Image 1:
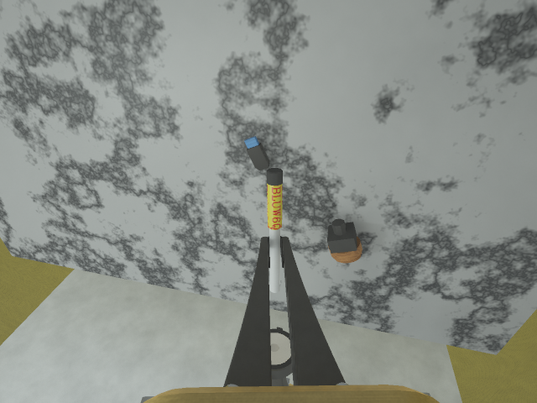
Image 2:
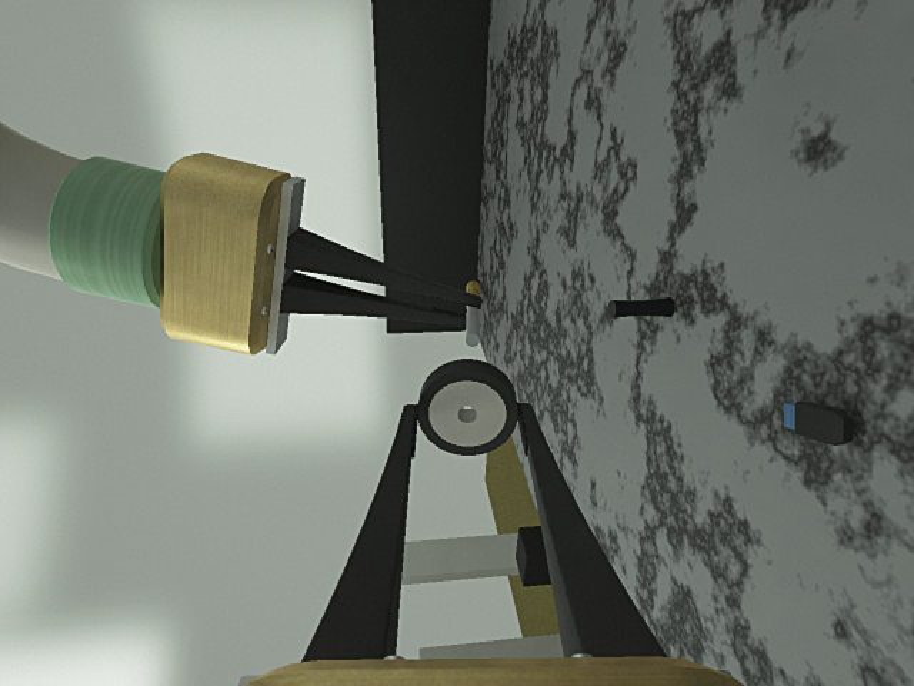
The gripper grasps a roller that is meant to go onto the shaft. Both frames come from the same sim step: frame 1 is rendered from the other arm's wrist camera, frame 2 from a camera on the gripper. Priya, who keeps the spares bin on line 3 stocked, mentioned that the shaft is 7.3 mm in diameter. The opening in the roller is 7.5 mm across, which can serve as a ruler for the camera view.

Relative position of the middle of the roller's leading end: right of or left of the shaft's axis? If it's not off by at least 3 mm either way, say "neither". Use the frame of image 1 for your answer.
neither
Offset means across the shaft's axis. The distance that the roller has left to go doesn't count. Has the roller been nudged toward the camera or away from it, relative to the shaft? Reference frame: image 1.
Toward it
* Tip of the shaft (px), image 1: [274, 289]
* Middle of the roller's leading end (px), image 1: [274, 347]
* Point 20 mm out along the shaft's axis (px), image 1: [274, 310]
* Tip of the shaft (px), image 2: [472, 340]
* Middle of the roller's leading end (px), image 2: [467, 401]
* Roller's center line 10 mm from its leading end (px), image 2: [467, 414]
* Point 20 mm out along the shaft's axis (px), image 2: [472, 358]
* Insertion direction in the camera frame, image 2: [0.05, -0.42, 0.91]
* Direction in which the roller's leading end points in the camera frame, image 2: [0.05, -0.42, 0.91]
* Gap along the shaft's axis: 58.0 mm
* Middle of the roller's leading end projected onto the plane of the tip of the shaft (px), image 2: [469, 341]
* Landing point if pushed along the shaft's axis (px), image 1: [274, 290]
